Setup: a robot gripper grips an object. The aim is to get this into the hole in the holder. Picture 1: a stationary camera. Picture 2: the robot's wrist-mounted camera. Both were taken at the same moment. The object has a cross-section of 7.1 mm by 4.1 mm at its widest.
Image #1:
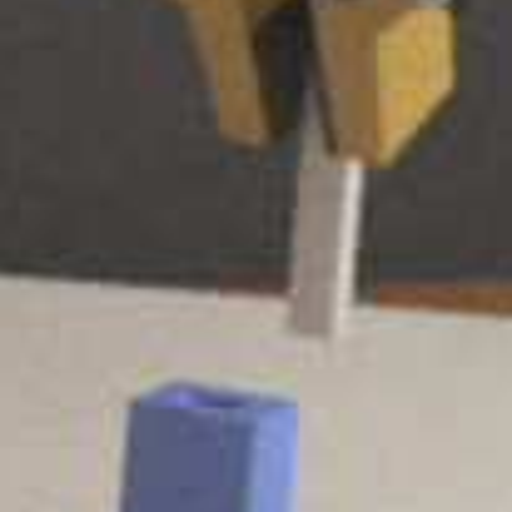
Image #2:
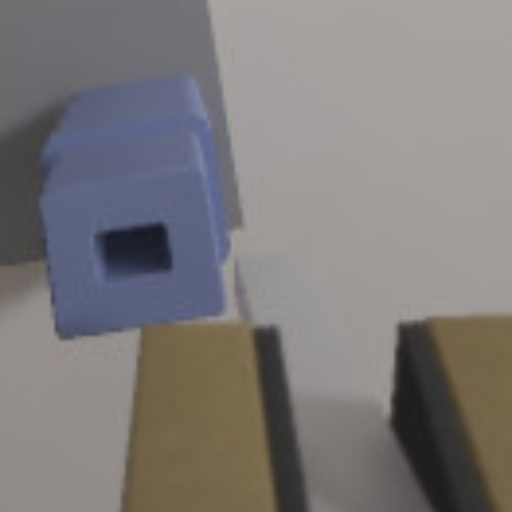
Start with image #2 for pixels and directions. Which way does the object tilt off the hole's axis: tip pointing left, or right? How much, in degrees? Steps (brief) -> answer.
Tip at (271, 276)
30 mm back along its center line: (330, 444)
If it were straight, that would be at (330, 444)
The difference has a component of 0.0 px left
At about 15.51 px/mm, that's 0.0 / 15.51 = 0.0 mm
Its tail end leans asin(0.0 / 30) = 0° that way
=> 0°
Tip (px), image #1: (315, 335)
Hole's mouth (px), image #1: (214, 401)
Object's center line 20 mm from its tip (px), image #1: (329, 186)
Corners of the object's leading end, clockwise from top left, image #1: (284, 332), (300, 327), (346, 337), (331, 342)
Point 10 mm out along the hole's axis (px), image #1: (220, 328)
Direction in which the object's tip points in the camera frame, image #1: [-0.09, 0.98, 0.19]
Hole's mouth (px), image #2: (131, 253)
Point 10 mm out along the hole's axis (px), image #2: (129, 286)
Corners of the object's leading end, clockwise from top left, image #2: (233, 255), (306, 253), (308, 297), (235, 300)
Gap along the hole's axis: 11.5 mm
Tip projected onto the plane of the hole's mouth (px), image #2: (257, 238)
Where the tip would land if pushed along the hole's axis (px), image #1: (308, 419)
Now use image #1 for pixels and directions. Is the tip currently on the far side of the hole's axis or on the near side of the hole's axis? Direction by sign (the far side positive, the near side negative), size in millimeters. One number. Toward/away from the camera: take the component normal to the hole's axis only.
-5.7
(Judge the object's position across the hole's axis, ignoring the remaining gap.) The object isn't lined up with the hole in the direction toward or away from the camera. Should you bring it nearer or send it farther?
Farther
